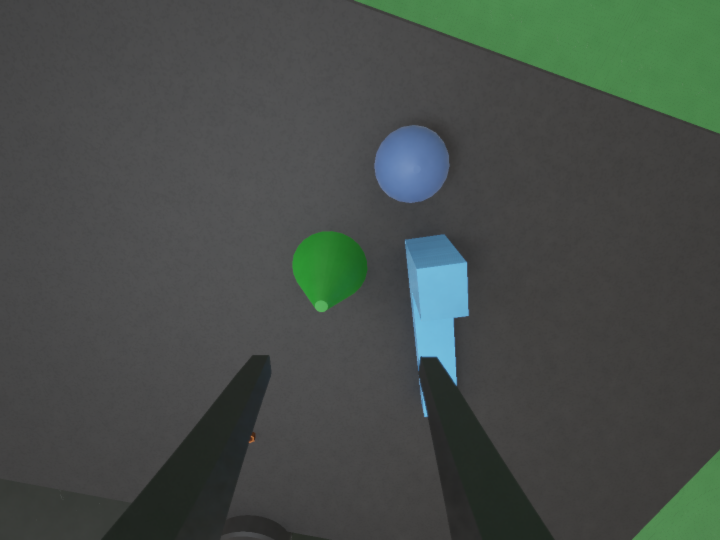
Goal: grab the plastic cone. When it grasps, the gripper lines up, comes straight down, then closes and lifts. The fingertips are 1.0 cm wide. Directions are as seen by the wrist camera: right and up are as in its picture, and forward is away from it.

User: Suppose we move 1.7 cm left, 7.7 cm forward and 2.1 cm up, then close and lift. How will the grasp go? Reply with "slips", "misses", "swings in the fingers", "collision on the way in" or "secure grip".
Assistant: secure grip
